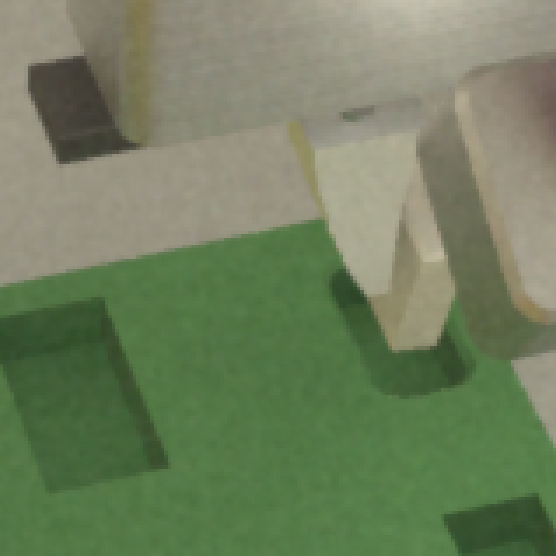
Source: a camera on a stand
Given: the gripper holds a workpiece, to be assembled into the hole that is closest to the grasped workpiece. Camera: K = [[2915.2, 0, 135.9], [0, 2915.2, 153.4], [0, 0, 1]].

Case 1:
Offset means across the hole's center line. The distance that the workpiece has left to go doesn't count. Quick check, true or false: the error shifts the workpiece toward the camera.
True
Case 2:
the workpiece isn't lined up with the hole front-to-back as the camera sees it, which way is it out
forward, toward the camera
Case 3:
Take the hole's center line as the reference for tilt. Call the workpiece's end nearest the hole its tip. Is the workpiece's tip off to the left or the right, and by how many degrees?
The left, 9.4°
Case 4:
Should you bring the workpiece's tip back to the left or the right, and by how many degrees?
The right, 9.4°
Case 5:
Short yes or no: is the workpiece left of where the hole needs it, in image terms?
Yes
